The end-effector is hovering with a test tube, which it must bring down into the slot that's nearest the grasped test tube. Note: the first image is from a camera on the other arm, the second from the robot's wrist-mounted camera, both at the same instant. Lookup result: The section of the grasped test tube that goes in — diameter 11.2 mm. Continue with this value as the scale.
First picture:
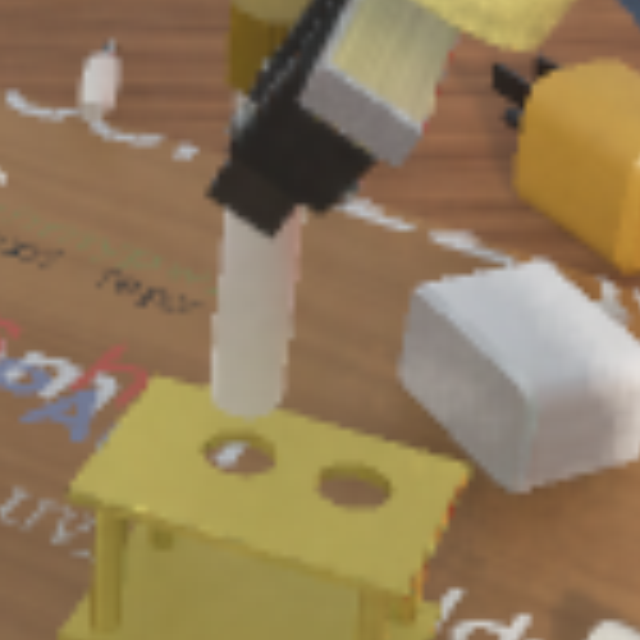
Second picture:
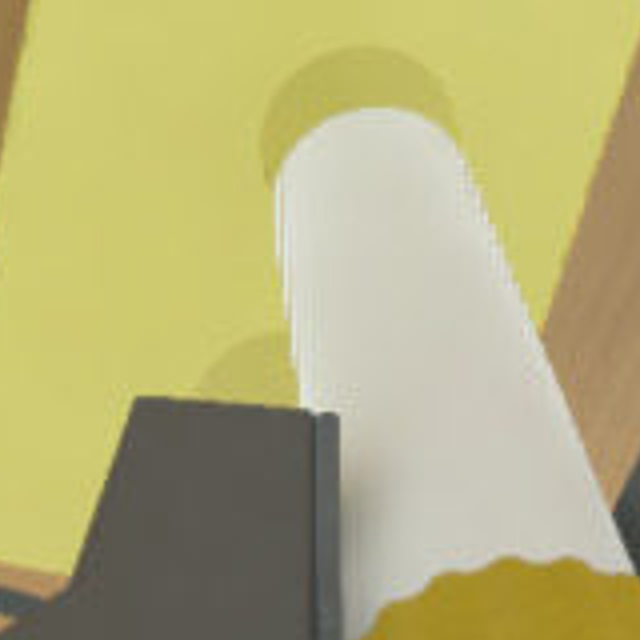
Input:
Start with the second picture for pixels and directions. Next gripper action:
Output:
It's lined up and straight, so guide it straight in.
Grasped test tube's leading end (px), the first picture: (245, 399)
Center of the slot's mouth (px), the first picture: (240, 452)
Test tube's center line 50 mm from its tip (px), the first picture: (274, 99)
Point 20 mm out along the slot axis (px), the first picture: (252, 342)
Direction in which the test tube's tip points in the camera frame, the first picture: [0.02, 0.78, 0.63]
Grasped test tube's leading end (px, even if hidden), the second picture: (370, 199)
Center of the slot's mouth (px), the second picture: (358, 143)
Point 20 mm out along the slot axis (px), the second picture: (393, 269)
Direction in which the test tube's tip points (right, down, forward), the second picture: [0.04, -0.51, 0.86]
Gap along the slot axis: 10.1 mm
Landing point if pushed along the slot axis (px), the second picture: (354, 140)
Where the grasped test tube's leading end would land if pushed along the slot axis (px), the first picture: (239, 453)
